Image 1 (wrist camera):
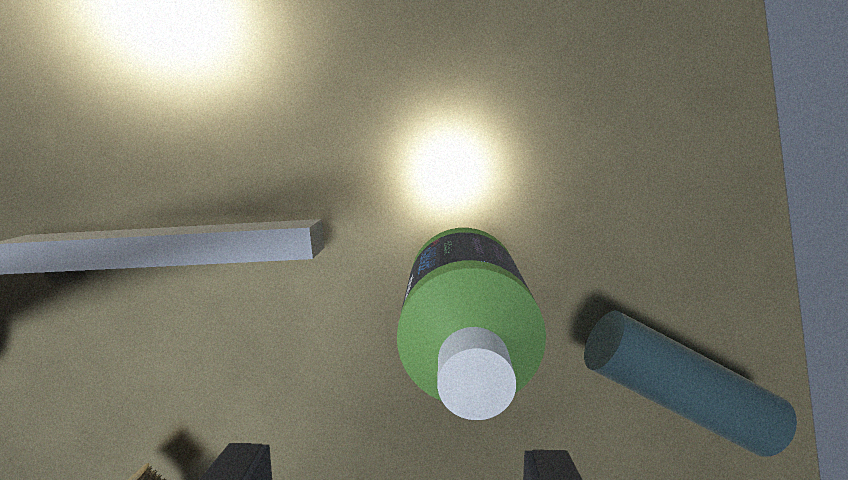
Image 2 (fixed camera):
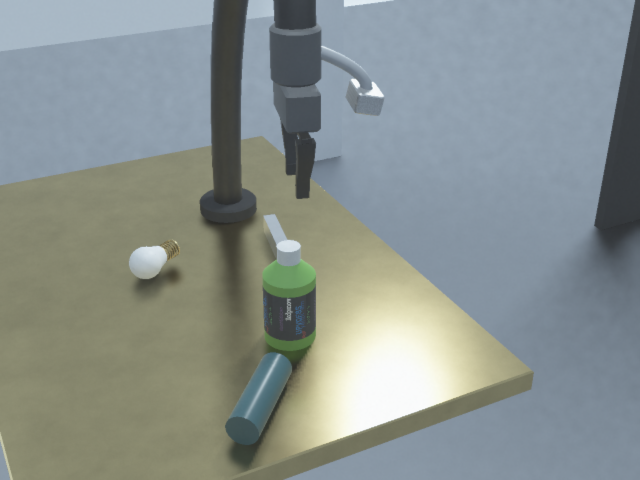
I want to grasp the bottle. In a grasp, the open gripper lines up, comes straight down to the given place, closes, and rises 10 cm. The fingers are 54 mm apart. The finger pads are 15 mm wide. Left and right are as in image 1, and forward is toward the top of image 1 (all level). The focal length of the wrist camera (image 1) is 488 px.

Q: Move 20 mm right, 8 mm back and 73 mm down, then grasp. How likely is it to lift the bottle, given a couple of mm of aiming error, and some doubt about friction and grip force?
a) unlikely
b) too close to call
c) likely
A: c
